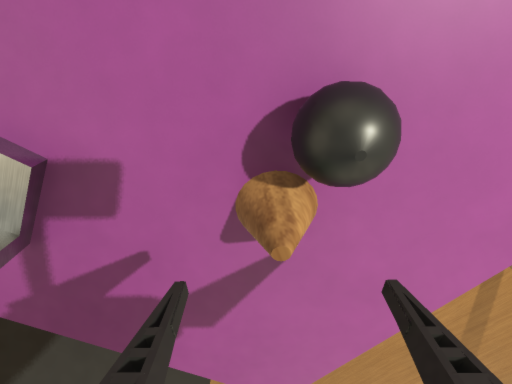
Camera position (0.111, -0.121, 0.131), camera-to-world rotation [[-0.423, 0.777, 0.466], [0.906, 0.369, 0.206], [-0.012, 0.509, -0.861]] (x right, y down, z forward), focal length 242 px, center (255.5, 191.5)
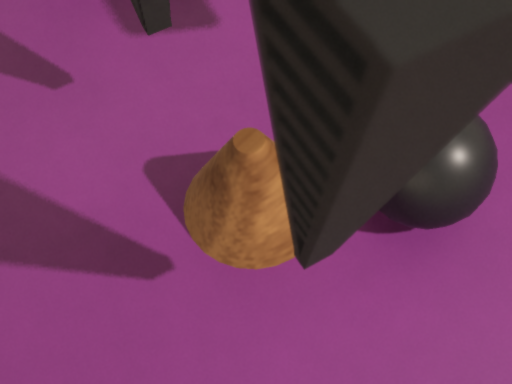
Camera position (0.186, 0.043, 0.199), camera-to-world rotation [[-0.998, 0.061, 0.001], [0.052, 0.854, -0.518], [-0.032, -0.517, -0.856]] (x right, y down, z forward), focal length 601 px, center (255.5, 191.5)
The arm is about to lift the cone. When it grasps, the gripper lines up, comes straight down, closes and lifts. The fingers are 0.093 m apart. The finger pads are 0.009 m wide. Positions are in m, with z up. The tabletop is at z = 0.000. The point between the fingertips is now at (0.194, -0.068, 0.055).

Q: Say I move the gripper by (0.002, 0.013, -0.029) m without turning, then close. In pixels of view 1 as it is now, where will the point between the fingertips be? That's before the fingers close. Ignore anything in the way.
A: (298, 253)

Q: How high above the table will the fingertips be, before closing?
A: 0.026 m

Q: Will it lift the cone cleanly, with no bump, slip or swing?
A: No.
